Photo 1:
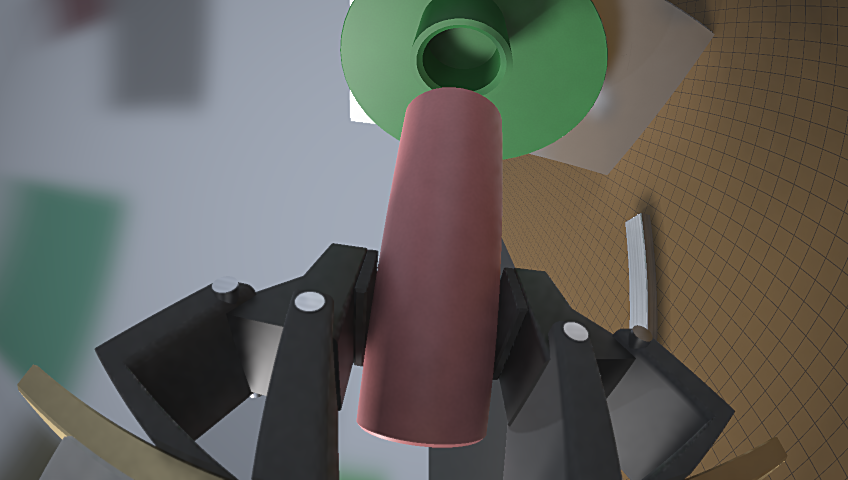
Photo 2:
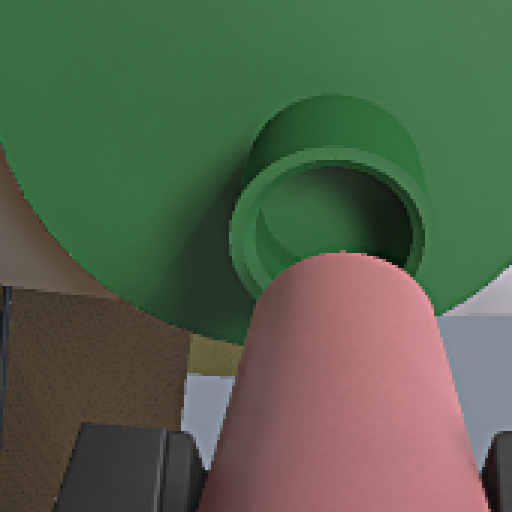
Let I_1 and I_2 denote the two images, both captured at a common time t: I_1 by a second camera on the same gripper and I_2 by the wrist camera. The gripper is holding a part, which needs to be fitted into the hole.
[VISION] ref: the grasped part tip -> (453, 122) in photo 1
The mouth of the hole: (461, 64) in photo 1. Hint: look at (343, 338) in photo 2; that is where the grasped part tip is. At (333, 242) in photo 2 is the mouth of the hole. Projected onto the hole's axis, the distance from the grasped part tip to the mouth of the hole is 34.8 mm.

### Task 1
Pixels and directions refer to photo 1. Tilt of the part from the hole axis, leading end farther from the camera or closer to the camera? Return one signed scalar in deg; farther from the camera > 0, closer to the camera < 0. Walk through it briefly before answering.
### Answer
Leading end at (453, 122)
50 mm back along its center line: (435, 301)
If it were straight, that would be at (438, 292)
The difference has a component of 11.5 px farther from the camera
At about 1.56 px/mm, that's 11.5 / 1.56 = 7.4 mm
Its tail end leans asin(7.4 / 50) = 9° that way, so its leading end points closer to the camera
Answer: -9
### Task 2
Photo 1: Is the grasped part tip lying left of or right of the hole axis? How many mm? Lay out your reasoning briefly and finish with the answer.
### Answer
Leading end at (453, 122), hole at (461, 64)
Gap along the axis ≈ 34.8 mm
Pushed straight in, it lands at (457, 62)
Its miss has a component of 3.8 px left
Scale that way ≈ 2.79 px/mm
Offset = 3.8 / 2.79 = 1.4 mm
Answer: 1.4 mm left
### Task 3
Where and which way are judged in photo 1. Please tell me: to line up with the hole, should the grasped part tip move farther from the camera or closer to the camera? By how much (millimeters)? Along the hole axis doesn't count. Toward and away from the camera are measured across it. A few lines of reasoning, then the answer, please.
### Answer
Photo 1: leading end at (453, 122), hole at (461, 64)
Photo 2: leading end at (343, 338), hole at (333, 242)
Let g be the gap along the axis, d the offset away from photo 1's camera, and s the offset to the right in photo 1
s ≈ -1.4 mm
In photo 1 it looks 16.8 mm out along the axis: 0.5 g + 0.86 d + 0.01 s = 16.8
In photo 2 it looks 14.7 mm out along the axis: 0.4 g - 0.91 d + 0.11 s = 14.7
Solving: g = 35.1 mm, d = -0.9 mm
Answer: 0.9 mm farther
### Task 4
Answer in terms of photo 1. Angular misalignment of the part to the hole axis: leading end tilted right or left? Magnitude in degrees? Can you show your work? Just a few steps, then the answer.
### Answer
Leading end at (453, 122)
50 mm back along its center line: (435, 301)
If it were straight, that would be at (438, 292)
The difference has a component of 2.3 px left
At about 4.78 px/mm, that's 2.3 / 4.78 = 0.5 mm
Its tail end leans asin(0.5 / 50) = 1° that way, so its leading end points right
Answer: 1 degree right
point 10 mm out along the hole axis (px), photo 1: (460, 78)
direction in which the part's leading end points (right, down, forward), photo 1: [0.11, -0.93, 0.34]
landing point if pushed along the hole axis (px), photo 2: (341, 246)
